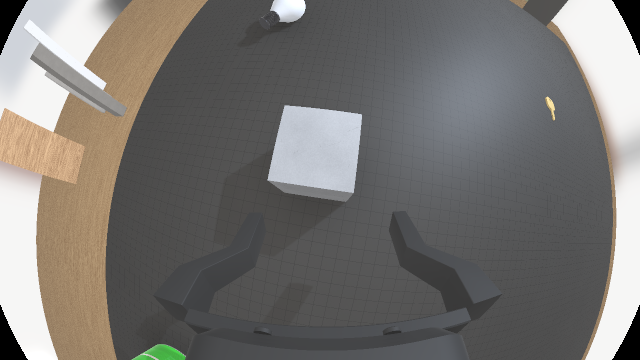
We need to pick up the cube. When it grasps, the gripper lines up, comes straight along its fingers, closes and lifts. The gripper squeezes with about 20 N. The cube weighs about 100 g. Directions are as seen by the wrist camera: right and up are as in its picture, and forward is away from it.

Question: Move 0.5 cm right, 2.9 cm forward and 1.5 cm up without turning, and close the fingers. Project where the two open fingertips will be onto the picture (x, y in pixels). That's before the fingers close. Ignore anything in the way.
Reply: (281, 191) and (383, 190)

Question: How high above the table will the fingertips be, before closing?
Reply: 2.6 cm

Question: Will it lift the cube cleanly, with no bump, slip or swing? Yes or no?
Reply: No

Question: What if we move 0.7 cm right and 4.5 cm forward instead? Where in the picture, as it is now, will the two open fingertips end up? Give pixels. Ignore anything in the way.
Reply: (288, 210) and (379, 209)

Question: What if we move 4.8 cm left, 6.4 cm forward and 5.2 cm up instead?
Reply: (230, 146) and (306, 142)

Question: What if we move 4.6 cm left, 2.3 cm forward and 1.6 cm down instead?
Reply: (211, 234) and (305, 239)

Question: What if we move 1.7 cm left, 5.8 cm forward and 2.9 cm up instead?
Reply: (262, 172) and (346, 171)

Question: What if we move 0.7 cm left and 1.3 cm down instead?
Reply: (253, 245) and (377, 245)

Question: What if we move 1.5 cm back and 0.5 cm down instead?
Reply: (256, 238) and (400, 236)

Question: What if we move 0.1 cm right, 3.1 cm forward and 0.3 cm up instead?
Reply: (277, 209) and (377, 208)
